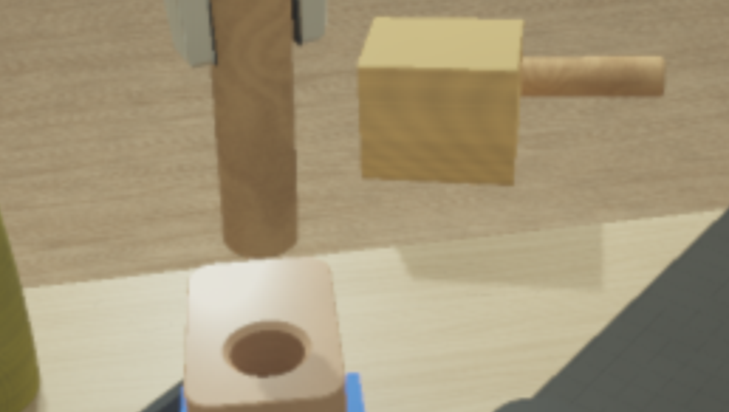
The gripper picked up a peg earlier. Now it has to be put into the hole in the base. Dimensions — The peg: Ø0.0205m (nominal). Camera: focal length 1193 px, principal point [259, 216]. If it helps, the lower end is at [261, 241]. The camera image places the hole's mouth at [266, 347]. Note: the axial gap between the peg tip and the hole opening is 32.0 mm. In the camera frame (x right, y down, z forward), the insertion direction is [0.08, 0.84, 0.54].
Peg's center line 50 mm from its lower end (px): [252, 72]
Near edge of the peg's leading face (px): [262, 259]
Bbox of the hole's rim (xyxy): [229, 324, 304, 372]
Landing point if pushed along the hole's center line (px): [269, 334]
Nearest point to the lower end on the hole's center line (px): [257, 254]
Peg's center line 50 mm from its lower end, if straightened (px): [245, 74]
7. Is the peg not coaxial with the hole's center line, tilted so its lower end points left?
Yes
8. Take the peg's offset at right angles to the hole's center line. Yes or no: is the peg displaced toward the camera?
No
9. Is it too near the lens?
No
